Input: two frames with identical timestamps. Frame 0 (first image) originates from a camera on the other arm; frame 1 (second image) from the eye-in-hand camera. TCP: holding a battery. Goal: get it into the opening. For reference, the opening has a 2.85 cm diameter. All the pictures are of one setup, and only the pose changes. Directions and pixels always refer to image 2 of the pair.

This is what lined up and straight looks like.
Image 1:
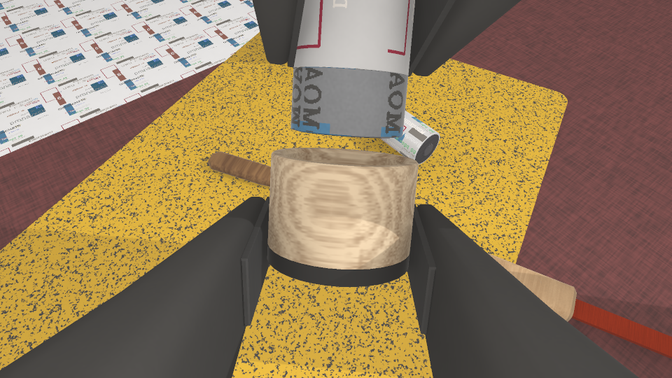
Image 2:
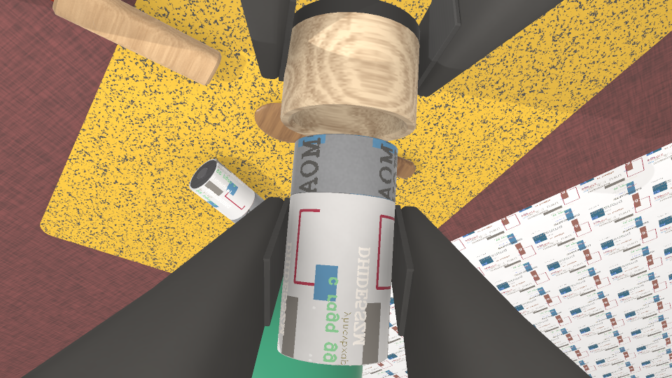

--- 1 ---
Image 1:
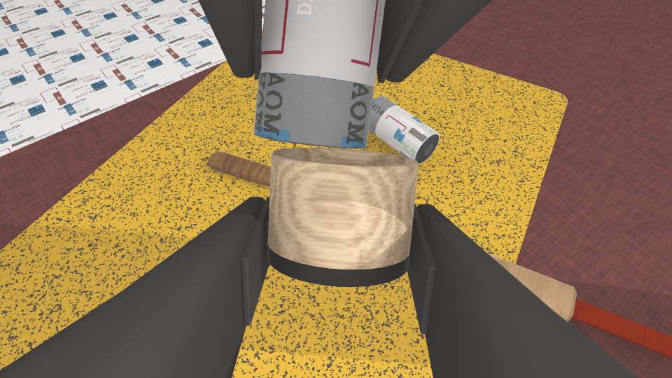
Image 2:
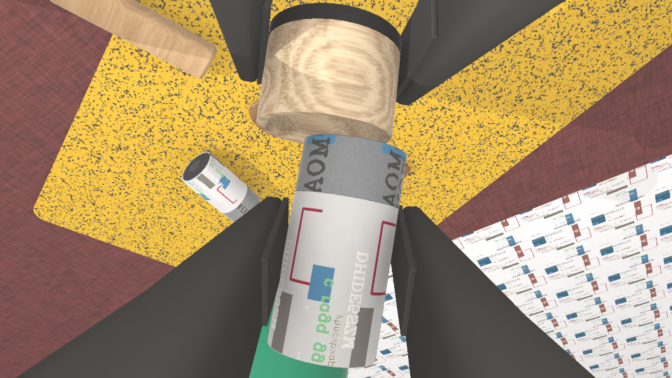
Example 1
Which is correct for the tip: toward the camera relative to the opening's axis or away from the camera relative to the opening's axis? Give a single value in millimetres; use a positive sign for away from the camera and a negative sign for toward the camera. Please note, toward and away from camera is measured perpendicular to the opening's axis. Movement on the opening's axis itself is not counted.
-0.3

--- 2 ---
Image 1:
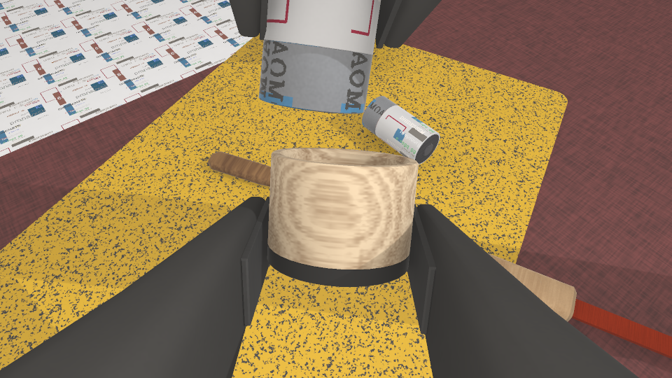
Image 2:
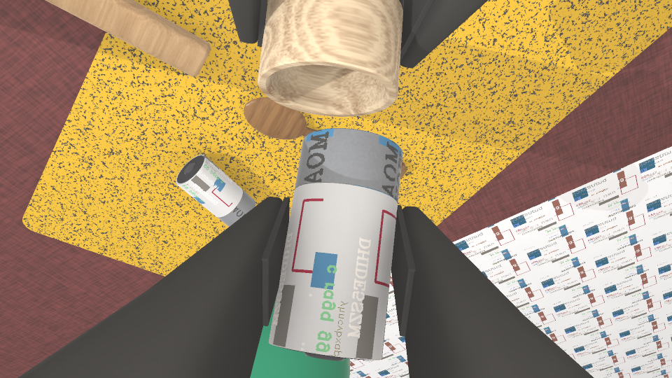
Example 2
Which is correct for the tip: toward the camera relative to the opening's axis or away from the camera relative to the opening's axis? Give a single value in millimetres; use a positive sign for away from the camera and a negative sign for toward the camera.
8.3

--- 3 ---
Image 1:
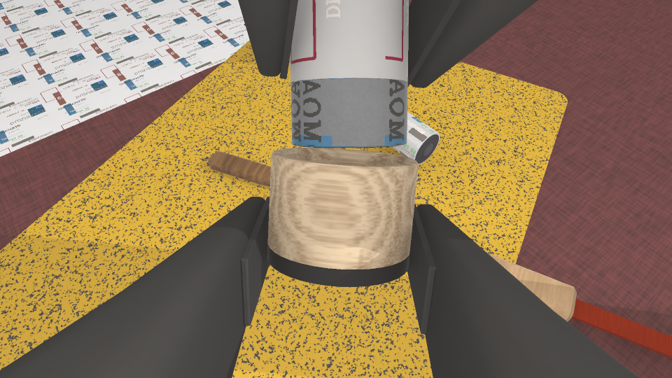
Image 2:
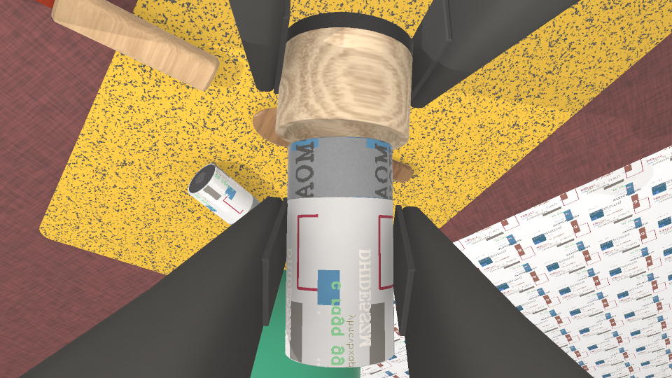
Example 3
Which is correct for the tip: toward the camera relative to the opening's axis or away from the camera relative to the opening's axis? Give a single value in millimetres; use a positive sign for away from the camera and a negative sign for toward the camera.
-3.0

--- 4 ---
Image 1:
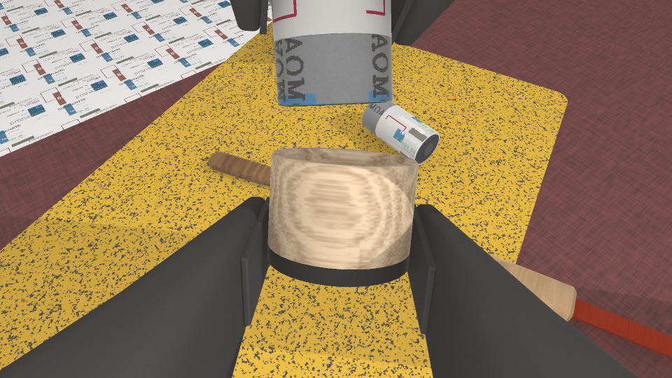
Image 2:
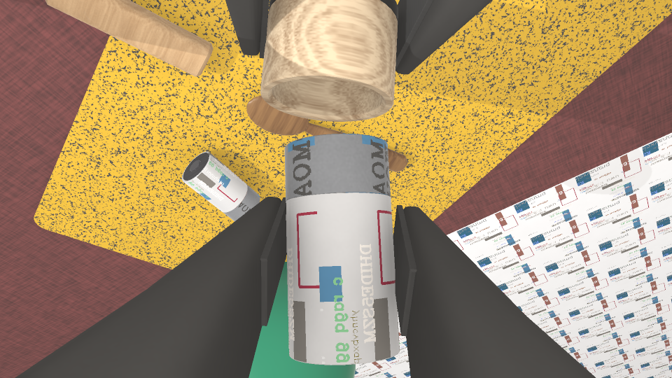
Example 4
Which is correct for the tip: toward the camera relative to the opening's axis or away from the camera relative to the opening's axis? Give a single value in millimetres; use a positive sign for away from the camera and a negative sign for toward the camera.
-0.6

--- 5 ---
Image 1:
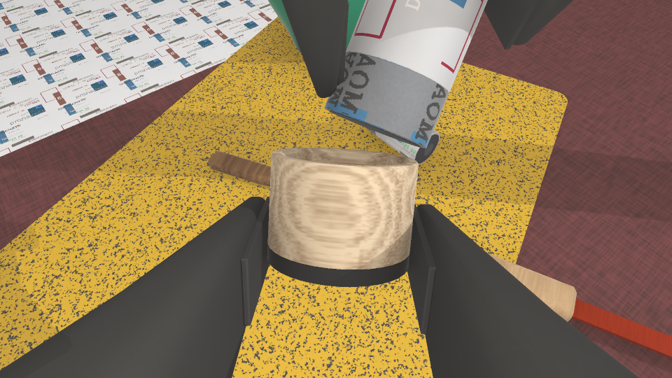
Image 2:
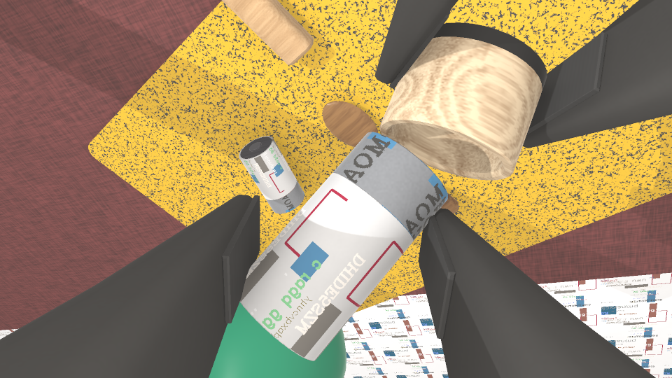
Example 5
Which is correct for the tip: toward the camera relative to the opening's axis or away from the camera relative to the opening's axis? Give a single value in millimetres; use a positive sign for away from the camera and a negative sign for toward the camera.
0.8
